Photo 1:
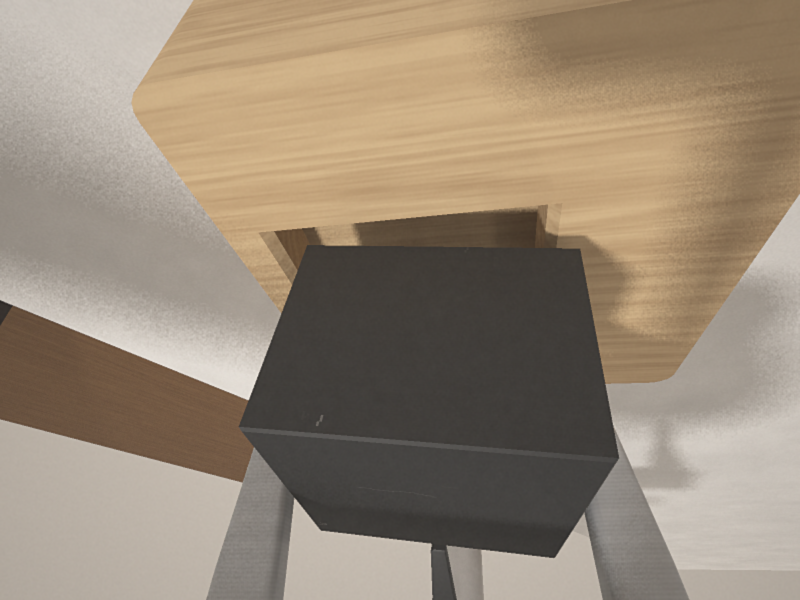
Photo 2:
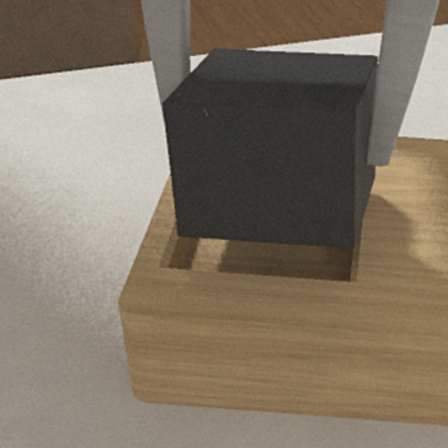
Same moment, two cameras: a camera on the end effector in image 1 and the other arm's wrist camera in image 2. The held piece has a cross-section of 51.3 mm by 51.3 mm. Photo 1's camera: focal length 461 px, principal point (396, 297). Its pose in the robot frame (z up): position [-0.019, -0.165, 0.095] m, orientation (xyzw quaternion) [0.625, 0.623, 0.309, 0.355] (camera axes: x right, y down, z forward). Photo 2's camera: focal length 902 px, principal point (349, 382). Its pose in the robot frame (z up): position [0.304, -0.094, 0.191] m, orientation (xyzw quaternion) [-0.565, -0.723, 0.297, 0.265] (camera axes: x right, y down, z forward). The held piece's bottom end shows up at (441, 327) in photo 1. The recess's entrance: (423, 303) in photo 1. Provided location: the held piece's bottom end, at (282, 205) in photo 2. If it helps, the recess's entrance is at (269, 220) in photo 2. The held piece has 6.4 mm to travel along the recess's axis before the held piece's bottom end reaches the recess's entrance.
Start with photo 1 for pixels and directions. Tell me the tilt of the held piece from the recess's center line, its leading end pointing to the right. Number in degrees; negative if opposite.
3.9

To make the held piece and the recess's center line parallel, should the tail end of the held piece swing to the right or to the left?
right

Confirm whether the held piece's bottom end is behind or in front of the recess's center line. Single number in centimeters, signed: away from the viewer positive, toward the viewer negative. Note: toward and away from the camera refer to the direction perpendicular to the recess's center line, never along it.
0.05

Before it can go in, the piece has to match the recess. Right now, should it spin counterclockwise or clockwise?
counterclockwise

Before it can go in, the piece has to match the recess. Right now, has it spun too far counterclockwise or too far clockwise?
clockwise

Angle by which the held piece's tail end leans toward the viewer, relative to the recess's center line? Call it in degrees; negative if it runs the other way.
7.0

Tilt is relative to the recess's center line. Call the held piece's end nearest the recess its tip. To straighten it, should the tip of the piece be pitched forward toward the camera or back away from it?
The tip should be pitched forward toward the camera.

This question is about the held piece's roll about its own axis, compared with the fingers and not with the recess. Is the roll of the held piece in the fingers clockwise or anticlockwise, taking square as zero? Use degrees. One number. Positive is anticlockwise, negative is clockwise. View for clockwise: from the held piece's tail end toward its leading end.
1.4
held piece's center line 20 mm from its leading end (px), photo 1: (434, 406)
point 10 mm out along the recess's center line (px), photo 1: (421, 340)
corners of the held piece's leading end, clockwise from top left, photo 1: (307, 243), (579, 246), (542, 391), (352, 379)
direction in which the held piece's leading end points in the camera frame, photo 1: [0.13, -0.75, 0.65]
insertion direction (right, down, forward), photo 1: [0.06, -0.83, 0.56]
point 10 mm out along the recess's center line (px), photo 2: (269, 192)
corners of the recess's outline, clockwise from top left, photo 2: (200, 170), (360, 182), (350, 277), (166, 264)
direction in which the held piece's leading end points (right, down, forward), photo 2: [0.00, 0.81, 0.58]
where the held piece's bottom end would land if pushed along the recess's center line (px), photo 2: (283, 223)
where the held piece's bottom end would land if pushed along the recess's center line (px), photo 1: (441, 304)

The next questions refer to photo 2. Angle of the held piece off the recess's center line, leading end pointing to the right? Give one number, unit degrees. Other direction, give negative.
2.0

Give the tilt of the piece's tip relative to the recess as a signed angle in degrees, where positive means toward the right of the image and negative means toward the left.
+2.0°
